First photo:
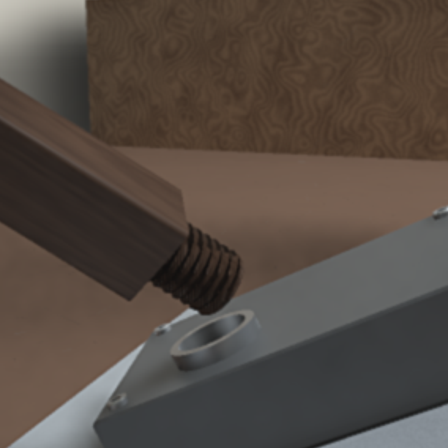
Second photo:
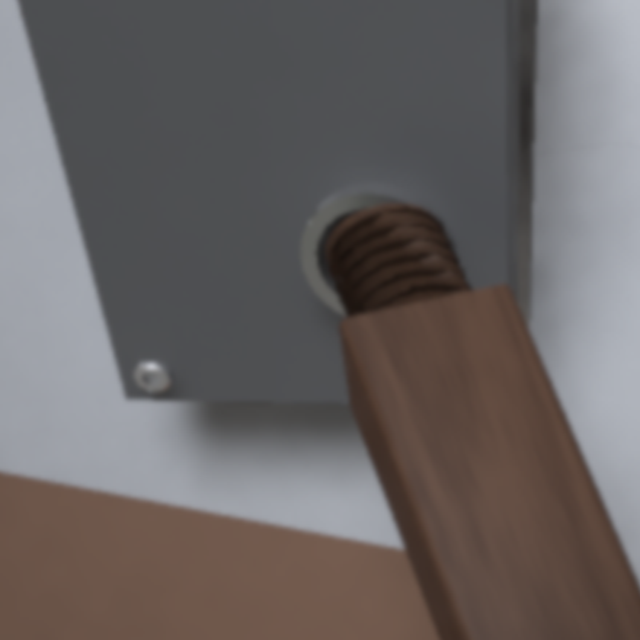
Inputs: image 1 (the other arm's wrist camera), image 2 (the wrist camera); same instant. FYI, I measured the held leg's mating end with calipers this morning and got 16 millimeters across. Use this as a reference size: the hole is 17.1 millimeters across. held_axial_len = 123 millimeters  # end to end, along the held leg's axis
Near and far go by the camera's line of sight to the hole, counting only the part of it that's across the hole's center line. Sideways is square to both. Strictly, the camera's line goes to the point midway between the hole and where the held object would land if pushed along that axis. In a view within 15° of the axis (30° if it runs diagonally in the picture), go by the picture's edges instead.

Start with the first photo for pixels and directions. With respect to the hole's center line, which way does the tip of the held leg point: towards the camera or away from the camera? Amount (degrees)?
away, 18 degrees

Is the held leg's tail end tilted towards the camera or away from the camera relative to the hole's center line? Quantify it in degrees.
towards, 18 degrees

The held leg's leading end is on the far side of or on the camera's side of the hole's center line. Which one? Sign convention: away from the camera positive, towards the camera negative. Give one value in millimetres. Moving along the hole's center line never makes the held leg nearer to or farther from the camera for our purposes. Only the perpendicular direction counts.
-5.0

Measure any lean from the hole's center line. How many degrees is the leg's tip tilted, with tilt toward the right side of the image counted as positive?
29°

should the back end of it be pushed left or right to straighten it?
right

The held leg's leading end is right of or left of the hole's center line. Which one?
right

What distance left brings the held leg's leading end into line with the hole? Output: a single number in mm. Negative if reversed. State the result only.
6.7
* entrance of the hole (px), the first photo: (211, 332)
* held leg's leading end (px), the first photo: (222, 285)
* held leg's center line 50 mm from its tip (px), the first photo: (27, 165)
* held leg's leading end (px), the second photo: (385, 242)
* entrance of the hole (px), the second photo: (378, 262)
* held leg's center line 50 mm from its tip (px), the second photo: (519, 571)
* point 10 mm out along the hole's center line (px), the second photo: (365, 294)
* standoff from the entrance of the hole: 9.7 mm
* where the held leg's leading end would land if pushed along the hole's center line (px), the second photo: (396, 214)
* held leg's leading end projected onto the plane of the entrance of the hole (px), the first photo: (240, 324)

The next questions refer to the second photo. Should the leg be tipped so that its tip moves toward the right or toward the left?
Its tip should move toward the right.

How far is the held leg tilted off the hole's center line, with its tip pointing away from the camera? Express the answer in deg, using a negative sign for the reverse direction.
-14
